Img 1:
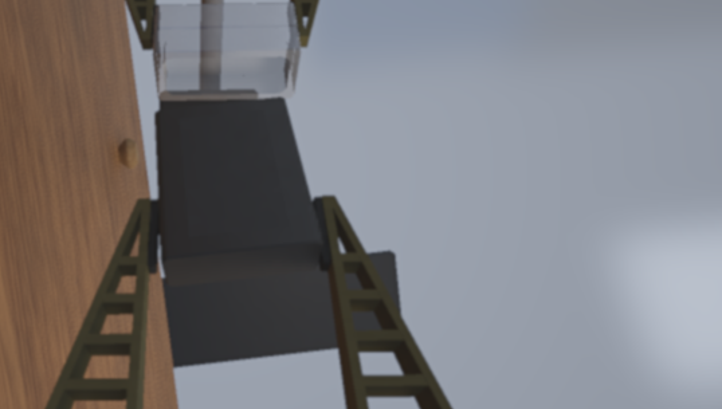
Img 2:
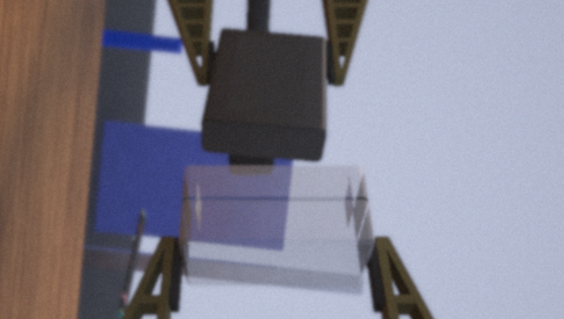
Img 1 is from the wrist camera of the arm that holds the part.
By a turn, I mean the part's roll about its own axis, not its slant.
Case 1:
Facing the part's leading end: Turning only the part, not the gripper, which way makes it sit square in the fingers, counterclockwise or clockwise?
Counterclockwise
